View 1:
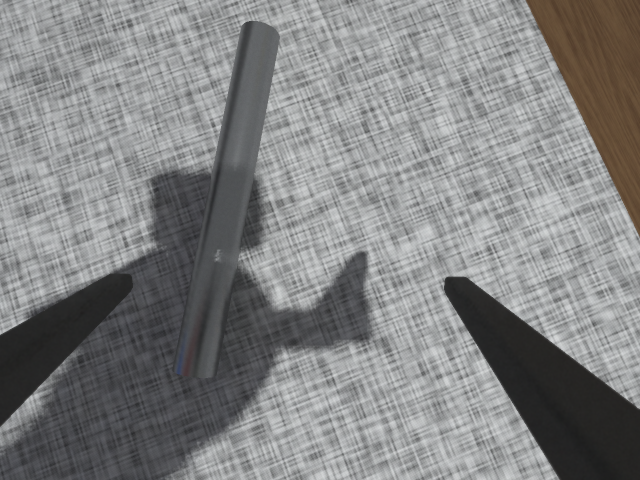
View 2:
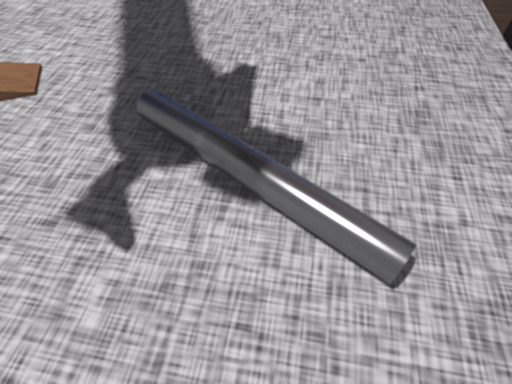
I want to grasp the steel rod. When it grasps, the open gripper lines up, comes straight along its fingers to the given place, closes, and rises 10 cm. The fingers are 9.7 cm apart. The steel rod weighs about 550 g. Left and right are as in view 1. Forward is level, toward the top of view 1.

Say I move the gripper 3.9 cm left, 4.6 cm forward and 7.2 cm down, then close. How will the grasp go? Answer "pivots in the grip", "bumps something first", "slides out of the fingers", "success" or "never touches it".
never touches it

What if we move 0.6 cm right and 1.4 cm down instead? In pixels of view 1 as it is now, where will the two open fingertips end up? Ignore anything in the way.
[168, 282] and [449, 285]

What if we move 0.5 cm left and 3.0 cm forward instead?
[122, 188] and [424, 191]
